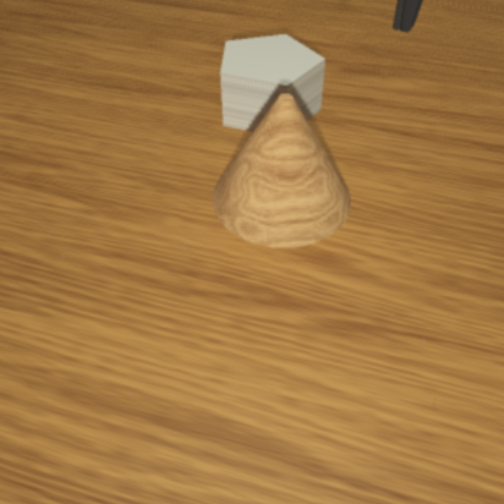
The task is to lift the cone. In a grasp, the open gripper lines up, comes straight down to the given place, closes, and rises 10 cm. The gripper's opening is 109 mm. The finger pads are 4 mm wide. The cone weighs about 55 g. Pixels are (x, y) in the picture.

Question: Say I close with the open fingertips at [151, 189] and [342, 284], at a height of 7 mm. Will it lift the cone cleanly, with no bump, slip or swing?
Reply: No
